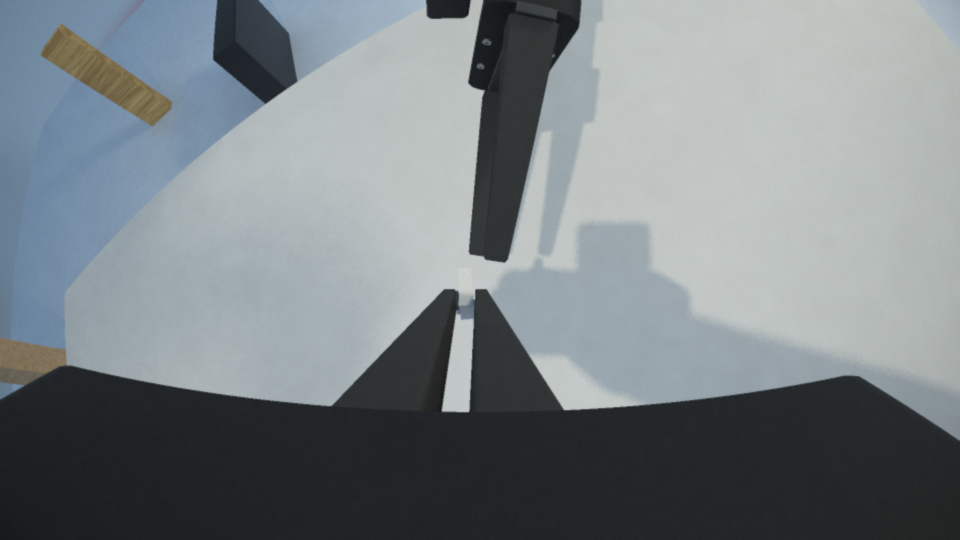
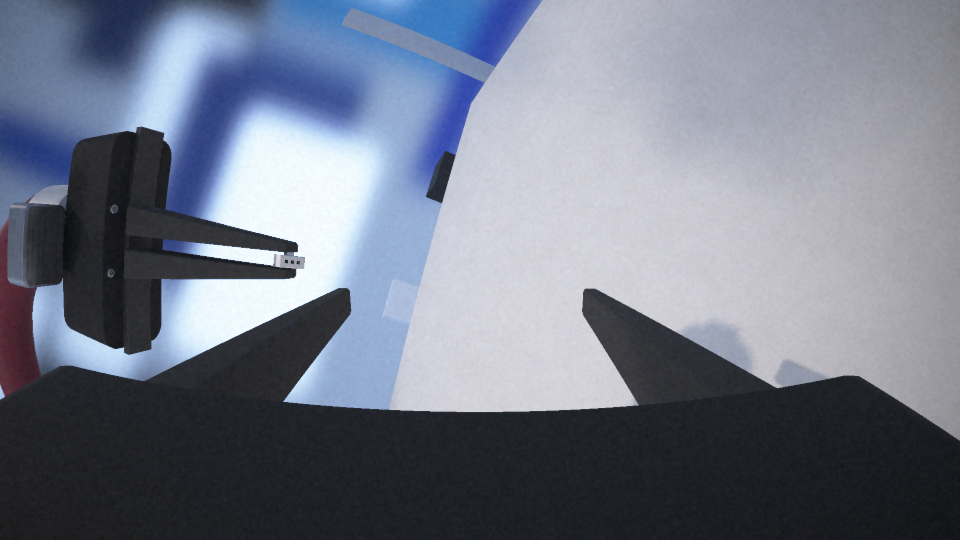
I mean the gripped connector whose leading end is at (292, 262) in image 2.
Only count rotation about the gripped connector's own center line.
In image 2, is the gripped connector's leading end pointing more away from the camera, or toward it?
toward
